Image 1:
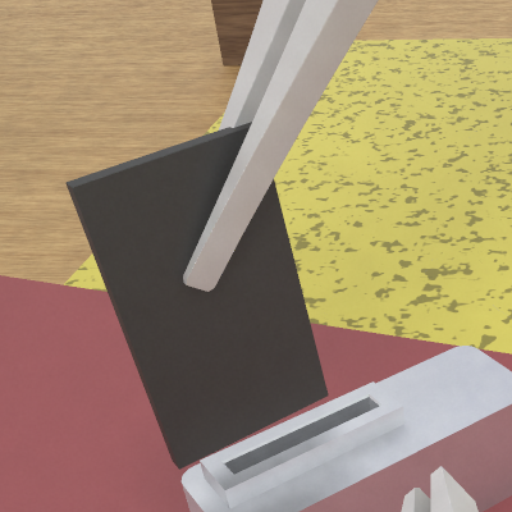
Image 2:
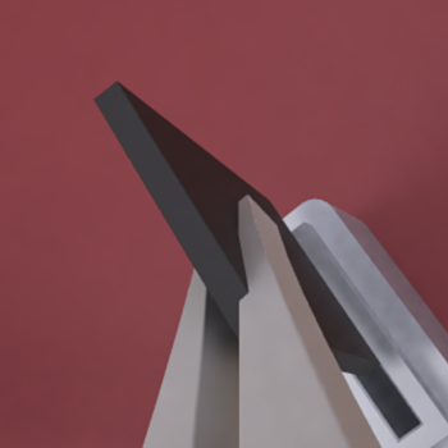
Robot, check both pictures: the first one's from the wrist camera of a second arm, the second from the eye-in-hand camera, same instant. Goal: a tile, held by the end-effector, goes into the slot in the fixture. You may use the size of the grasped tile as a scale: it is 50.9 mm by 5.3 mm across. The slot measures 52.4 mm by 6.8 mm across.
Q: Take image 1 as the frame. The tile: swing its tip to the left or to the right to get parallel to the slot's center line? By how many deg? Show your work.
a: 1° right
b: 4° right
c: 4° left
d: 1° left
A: Tip at (253, 428)
50 mm back along its center line: (207, 282)
If it were straight, that would be at (221, 284)
The difference has a component of 14.0 px to the left
At about 3.73 px/mm, that's 14.0 / 3.73 = 3.8 mm
Its back end leans asin(3.8 / 50) = 4° that way, so its tip points to the right
Answer: c
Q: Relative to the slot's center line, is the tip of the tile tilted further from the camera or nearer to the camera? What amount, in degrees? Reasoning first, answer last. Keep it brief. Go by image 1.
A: If it were straight, the tile would be seen about 53° from end-on
It's seen about 57° from end-on
Its back end leans 57 - 53 = 4° further from the camera, so its tip points nearer to the camera
Answer: Nearer, 4°
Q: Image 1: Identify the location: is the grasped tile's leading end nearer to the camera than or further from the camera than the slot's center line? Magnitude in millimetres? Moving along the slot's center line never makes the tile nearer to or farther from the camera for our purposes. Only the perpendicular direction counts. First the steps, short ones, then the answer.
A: Image 1: tip at (253, 428), slot at (304, 432)
Image 2: tip at (314, 283), slot at (346, 340)
Let g be the gap along the axis, d the offset away from image 1's camera, and s the offset to the right in image 1
s ≈ -15.0 mm
In image 1 it looks 4.1 mm out along the axis: 0.79 g + 0.61 d + 0.02 s = 4.1
In image 2 it looks 7.3 mm out along the axis: 0.25 g - 0.95 d - 0.19 s = 7.3
Solving: g = 7.6 mm, d = -2.7 mm
Answer: Nearer, 2.7 mm
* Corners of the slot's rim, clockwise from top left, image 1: (223, 461), (368, 395), (379, 404), (233, 473)
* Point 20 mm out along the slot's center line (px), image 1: (295, 380)
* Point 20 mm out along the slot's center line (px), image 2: (324, 341)
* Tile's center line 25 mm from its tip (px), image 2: (286, 267)
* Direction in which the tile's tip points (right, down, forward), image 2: [0.34, 0.30, 0.89]
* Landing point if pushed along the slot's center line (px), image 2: (322, 285)
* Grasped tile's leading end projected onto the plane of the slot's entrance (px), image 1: (257, 447)
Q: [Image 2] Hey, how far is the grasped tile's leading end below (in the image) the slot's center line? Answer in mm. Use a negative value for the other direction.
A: -13.4
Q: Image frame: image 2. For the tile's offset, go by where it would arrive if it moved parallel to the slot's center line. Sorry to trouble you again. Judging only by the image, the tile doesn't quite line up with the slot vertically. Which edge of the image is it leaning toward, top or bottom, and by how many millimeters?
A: Top, 13.4 mm
